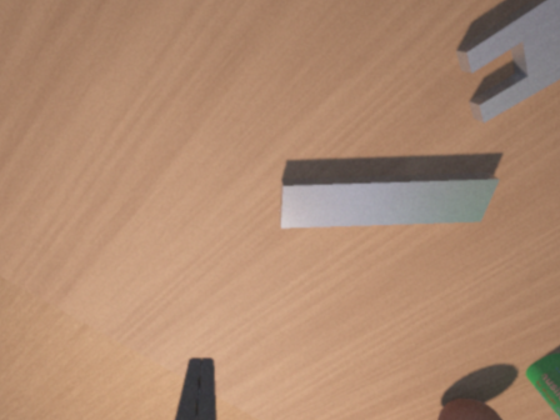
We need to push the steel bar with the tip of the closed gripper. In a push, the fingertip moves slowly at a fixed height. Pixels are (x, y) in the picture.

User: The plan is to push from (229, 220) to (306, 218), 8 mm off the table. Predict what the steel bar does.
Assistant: It slides along with almost no turn.
